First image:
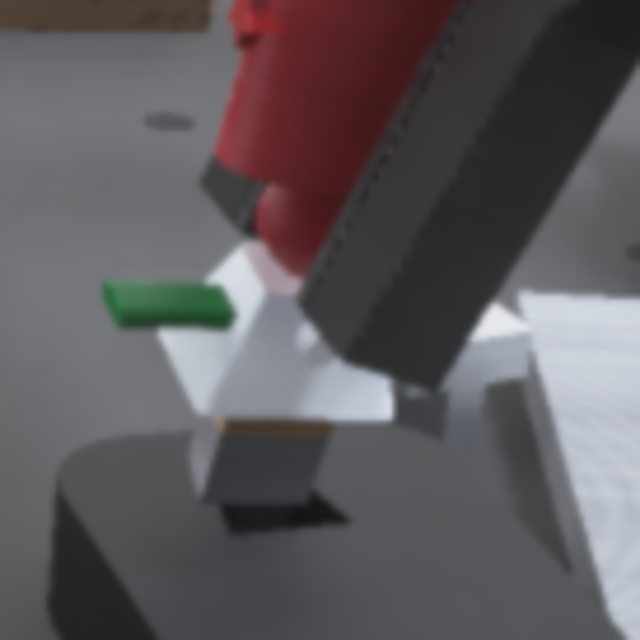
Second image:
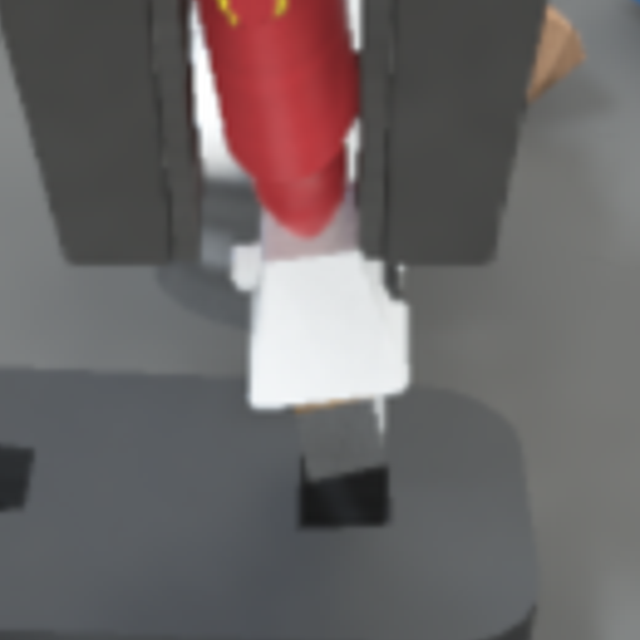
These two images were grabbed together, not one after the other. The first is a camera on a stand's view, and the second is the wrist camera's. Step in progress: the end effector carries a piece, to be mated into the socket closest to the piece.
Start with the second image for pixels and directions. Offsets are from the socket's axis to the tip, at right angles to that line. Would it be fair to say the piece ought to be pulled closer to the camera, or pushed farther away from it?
pulled
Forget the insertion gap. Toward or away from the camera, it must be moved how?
Toward the camera
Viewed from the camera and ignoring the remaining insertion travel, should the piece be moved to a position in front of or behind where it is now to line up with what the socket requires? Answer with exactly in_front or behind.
in_front
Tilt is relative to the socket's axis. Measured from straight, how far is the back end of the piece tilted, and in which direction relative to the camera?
7°, toward the camera
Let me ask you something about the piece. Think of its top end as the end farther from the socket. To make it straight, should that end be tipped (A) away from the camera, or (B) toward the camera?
A
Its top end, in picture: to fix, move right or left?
right
